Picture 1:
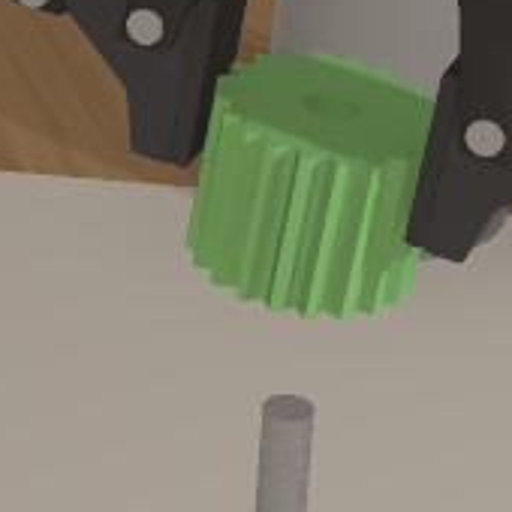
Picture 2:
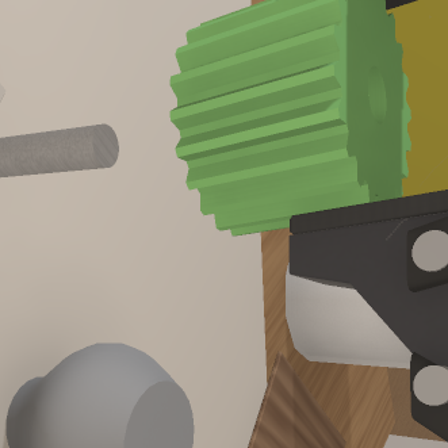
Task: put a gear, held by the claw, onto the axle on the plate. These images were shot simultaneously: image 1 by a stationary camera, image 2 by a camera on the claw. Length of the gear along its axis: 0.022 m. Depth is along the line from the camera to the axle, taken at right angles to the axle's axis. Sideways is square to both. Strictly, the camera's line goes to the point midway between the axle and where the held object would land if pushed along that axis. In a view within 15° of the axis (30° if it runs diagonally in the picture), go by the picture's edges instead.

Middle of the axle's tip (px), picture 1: (288, 407)
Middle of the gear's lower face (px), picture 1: (299, 257)
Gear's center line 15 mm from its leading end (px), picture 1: (321, 154)
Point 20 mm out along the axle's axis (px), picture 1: (299, 271)
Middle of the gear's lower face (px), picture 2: (226, 133)
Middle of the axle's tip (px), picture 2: (106, 146)
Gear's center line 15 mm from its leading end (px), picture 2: (325, 108)
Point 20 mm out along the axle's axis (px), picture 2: (214, 133)
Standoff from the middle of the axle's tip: 22.0 mm
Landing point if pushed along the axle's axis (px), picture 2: (106, 146)
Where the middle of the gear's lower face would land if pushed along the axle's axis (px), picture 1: (287, 407)
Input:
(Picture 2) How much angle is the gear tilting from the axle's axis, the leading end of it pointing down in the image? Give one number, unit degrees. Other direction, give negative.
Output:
6
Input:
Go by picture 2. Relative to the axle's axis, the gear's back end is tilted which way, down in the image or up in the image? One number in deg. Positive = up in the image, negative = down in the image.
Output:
6
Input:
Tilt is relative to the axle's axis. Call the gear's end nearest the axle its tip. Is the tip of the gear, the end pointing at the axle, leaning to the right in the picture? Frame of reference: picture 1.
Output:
No
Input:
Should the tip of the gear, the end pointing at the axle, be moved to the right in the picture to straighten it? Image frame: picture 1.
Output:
Yes
